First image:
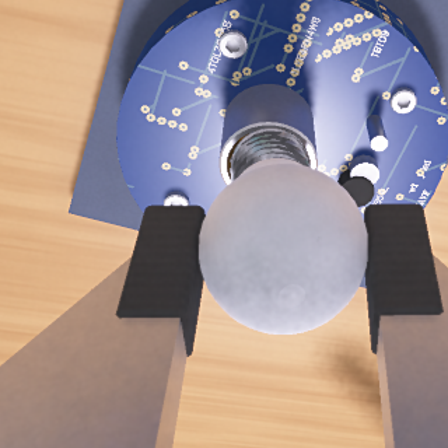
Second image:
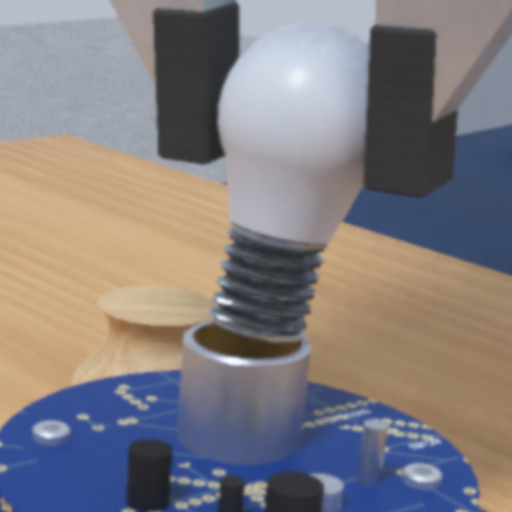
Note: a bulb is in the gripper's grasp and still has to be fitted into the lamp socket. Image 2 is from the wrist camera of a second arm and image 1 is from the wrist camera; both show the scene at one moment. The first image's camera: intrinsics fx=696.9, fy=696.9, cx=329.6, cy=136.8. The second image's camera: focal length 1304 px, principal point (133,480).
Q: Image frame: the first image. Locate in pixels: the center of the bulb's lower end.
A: (269,162)
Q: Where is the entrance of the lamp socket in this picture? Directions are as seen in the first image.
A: (268,165)
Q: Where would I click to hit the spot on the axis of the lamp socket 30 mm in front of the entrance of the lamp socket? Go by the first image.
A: (267,282)
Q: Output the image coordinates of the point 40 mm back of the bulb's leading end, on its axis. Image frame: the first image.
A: (291,293)
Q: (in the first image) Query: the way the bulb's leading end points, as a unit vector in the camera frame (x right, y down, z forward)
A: [-0.15, -0.37, 0.92]
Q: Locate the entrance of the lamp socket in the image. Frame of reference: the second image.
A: (247,339)
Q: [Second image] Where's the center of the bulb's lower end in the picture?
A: (255,328)
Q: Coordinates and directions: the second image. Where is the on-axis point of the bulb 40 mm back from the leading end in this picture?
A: (329,29)
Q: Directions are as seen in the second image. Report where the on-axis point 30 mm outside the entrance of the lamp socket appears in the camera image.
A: (267,118)
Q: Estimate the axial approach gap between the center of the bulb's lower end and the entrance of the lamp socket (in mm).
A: 1 mm
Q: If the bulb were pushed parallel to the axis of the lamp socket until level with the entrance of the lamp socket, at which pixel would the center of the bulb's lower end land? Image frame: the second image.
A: (254,336)
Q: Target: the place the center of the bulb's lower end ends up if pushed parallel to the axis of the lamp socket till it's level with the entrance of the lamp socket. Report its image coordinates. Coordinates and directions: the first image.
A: (269,158)
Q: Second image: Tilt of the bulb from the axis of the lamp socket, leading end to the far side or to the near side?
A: near side
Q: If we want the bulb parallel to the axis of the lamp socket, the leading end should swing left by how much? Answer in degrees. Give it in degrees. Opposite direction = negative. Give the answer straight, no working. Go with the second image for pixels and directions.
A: -8
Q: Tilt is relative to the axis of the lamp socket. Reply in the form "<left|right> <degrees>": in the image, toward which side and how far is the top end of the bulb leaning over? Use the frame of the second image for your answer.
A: right 8
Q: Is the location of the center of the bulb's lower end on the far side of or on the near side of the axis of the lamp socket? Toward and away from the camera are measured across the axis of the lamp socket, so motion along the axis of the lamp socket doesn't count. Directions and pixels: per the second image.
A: far side
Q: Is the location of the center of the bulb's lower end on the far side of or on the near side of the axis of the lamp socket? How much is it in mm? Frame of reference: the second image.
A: far side, 1 mm
